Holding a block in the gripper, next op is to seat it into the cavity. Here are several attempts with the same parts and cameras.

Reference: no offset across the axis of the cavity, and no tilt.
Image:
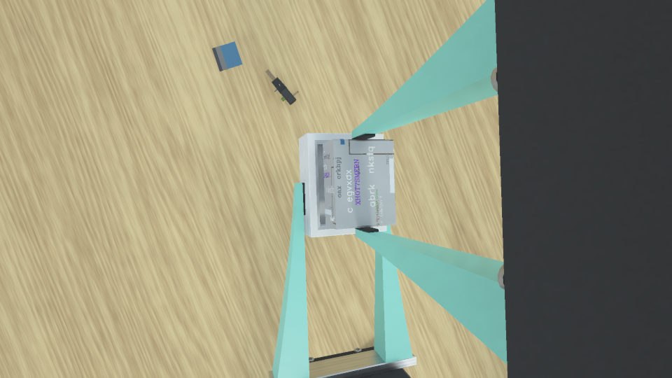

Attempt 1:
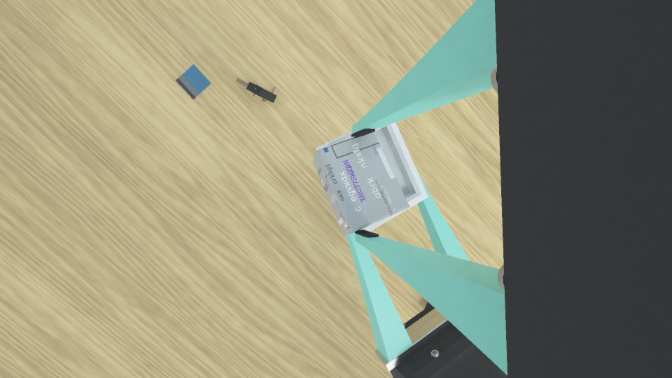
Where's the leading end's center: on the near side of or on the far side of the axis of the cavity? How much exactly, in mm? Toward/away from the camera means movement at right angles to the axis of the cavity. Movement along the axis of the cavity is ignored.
20 mm to the near side
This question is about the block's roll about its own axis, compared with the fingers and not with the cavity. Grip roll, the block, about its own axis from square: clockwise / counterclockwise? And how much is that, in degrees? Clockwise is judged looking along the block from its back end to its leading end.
19.0° counterclockwise
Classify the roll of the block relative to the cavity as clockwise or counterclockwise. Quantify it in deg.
6.4° clockwise
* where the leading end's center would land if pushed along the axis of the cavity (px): (349, 188)
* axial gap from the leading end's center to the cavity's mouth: 8 mm

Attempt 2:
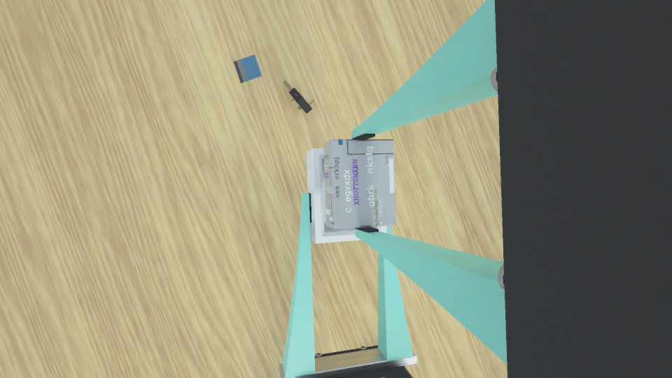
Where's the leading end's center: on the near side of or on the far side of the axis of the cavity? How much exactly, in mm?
5 mm to the near side
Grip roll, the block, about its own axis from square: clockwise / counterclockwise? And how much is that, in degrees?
0.0°
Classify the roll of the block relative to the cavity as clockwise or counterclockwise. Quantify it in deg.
0.0°
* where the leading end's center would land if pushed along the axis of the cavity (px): (343, 184)
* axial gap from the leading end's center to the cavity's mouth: 21 mm

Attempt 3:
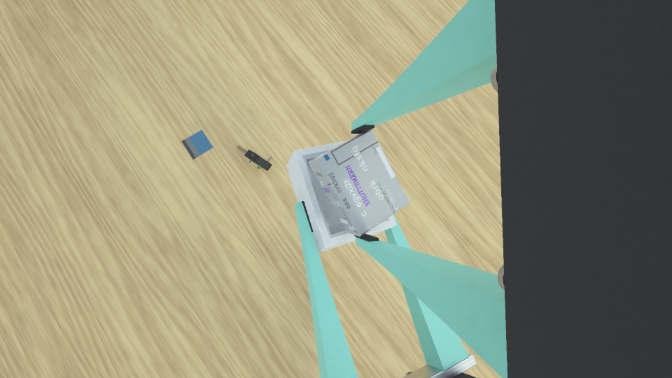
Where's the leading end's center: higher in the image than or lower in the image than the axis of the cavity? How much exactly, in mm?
0 mm
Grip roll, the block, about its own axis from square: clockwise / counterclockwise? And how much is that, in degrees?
28.2° counterclockwise
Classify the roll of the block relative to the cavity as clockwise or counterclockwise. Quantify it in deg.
16.7° counterclockwise
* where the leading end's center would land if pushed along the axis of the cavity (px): (346, 187)
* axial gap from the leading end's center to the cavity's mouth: 8 mm

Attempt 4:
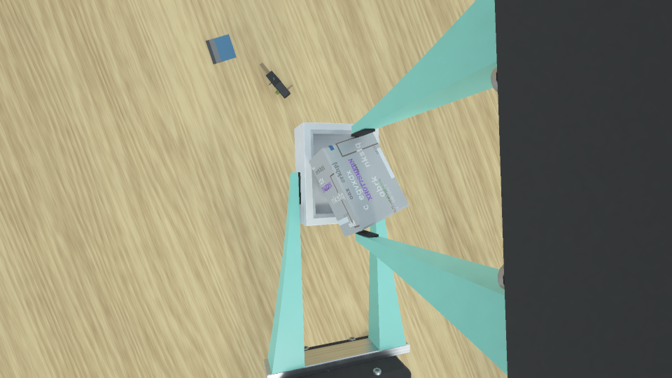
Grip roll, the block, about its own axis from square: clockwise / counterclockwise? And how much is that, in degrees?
18.5° counterclockwise
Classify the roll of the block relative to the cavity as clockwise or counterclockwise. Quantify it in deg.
19.5° counterclockwise
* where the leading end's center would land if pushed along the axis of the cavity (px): (344, 188)
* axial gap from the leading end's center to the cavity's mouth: 8 mm

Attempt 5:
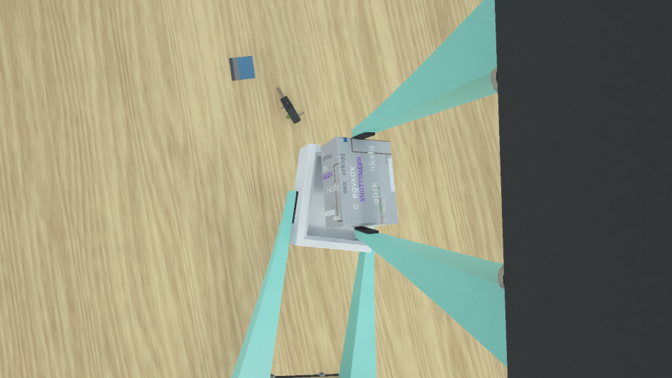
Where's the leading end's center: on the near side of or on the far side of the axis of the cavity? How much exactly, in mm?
1 mm to the far side
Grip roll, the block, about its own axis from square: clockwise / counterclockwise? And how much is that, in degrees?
2.5° clockwise
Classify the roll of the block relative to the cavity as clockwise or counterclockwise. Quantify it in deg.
9.1° counterclockwise
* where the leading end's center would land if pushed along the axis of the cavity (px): (342, 188)
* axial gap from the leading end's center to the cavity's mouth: 10 mm

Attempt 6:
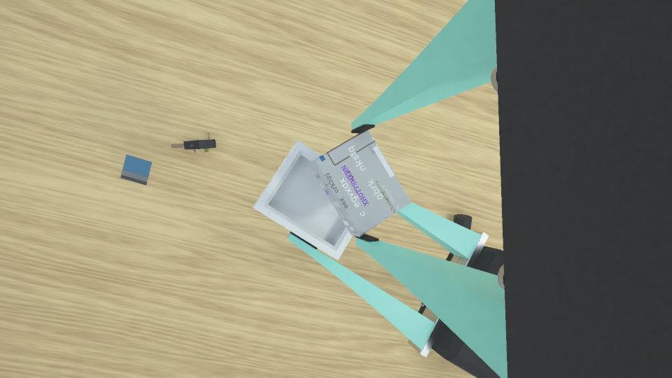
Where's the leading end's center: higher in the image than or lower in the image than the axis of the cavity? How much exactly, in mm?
9 mm higher
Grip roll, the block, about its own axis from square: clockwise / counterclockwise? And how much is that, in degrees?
29.0° counterclockwise
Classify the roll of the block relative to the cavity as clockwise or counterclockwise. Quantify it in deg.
26.0° clockwise
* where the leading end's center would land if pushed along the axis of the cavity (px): (347, 185)
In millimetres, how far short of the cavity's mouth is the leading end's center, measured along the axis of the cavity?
Can't tell exactly from nearly end-on: about 0 to 18 mm. A look from the side would help.
